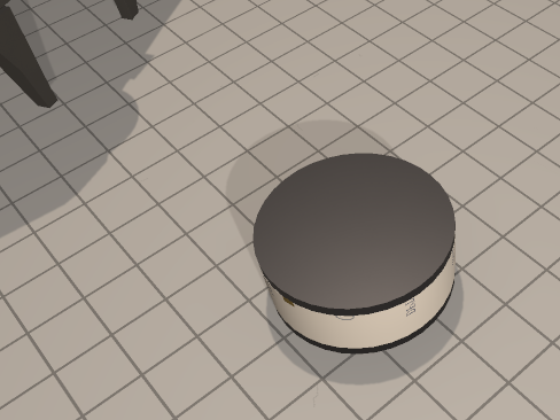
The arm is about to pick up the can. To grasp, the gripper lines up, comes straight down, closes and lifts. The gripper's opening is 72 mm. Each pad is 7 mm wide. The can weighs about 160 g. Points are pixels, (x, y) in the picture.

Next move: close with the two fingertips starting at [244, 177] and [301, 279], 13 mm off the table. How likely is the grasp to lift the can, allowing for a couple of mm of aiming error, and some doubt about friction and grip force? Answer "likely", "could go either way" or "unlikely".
unlikely
